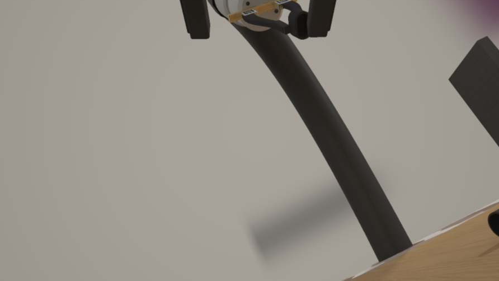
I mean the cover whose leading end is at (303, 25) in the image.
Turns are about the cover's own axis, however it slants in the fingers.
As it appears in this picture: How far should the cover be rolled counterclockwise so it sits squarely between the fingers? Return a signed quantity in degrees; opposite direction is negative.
7
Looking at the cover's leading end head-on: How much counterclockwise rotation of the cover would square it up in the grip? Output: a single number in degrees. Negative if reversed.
7
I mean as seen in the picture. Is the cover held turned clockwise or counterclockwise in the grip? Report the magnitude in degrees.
clockwise, 7 degrees
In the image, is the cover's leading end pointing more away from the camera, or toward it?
toward
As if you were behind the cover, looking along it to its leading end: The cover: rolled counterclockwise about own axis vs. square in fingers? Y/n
yes
